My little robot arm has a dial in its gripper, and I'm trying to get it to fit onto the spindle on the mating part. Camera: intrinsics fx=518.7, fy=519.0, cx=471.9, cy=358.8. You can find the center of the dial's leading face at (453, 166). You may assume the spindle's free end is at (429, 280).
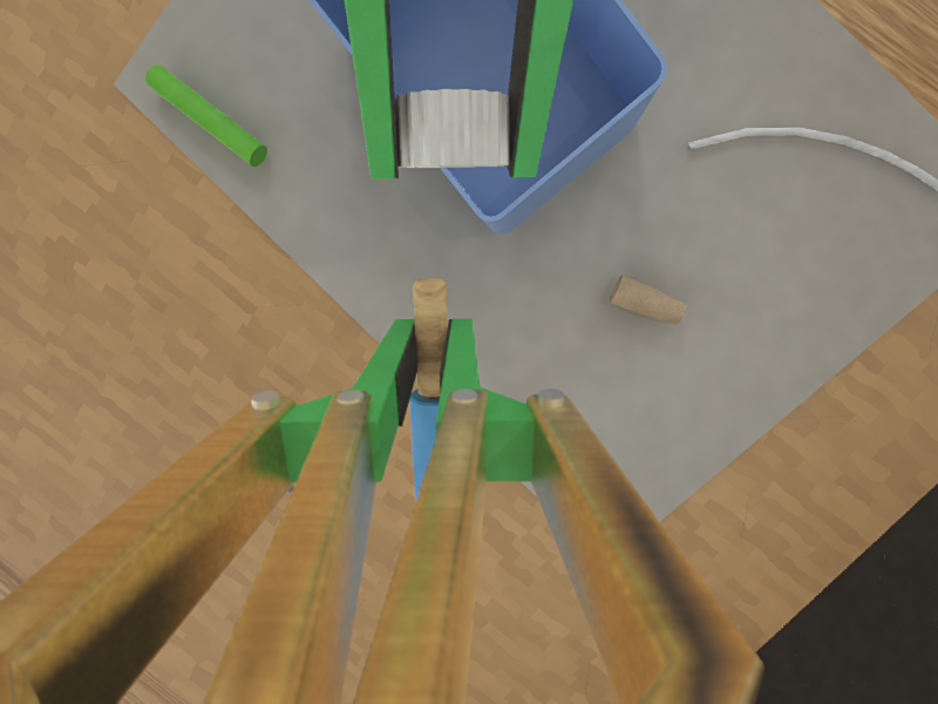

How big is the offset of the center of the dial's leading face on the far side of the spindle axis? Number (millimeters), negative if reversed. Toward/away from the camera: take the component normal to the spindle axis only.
+1.8
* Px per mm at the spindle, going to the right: 3.9
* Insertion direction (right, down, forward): [0.01, 0.94, 0.33]
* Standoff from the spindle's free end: 27.2 mm
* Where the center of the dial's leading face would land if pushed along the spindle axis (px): (456, 278)
